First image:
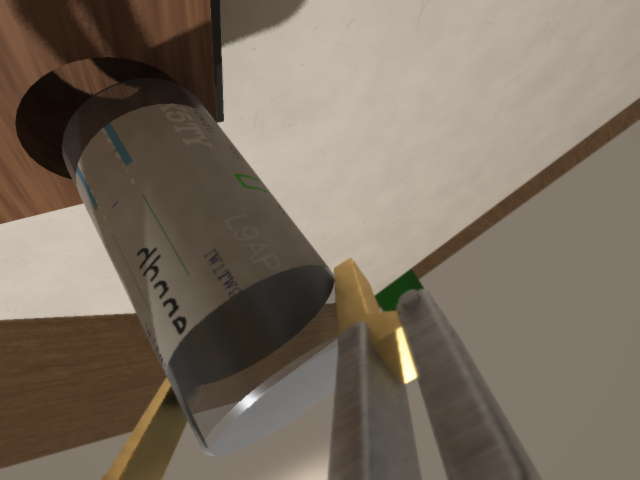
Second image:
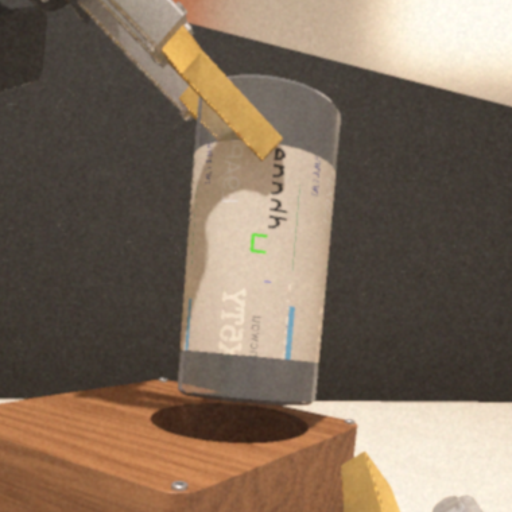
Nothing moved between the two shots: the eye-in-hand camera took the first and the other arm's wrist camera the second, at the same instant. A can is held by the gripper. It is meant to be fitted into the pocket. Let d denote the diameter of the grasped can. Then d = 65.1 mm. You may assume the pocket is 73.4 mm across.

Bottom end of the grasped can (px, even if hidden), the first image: (140, 140)
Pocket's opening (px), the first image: (113, 128)
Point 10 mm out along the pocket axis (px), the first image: (118, 143)
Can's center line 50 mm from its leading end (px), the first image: (187, 215)
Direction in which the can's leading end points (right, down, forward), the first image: [-0.56, -0.70, 0.44]
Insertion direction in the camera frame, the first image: [-0.44, -0.79, 0.43]
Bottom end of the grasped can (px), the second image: (246, 398)
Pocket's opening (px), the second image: (231, 420)
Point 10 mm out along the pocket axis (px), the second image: (232, 400)
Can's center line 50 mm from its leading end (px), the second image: (255, 293)
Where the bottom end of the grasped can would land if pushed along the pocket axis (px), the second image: (245, 418)
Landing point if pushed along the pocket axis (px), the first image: (135, 126)
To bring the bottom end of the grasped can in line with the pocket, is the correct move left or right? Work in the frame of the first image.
Left
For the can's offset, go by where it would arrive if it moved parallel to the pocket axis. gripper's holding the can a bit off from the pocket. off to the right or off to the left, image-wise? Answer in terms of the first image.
to the right
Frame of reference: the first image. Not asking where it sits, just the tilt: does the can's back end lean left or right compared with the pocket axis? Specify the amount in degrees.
Right, 8 degrees
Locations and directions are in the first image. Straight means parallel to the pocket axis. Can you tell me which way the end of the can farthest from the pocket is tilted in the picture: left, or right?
Right
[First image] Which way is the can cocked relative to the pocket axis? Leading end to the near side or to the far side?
Far side
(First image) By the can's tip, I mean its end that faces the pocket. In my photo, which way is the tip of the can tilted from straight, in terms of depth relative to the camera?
Away from the camera
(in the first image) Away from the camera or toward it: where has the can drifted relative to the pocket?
Away from it
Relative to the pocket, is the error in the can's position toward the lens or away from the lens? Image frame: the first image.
Away from the lens
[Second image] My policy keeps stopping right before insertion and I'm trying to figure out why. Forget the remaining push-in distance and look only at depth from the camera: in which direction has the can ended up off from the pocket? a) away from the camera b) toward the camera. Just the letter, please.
a
